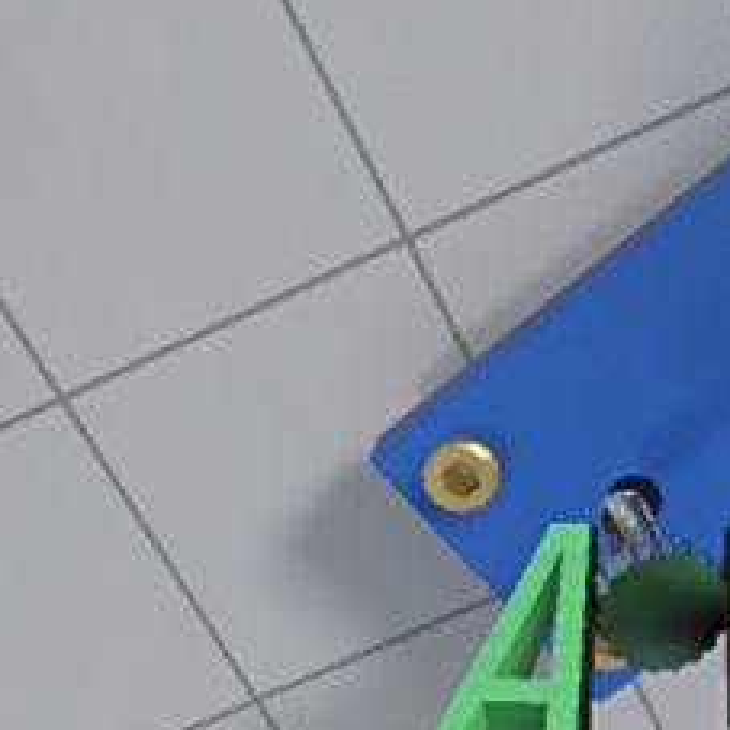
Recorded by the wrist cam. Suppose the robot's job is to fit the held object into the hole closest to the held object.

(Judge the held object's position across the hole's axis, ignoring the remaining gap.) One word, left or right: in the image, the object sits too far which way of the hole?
left
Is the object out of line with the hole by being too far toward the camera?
Yes
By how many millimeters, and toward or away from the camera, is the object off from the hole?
1.0 mm toward the camera.
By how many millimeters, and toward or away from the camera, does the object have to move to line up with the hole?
1.0 mm away from the camera.
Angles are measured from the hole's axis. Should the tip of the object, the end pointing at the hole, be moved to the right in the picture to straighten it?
Yes
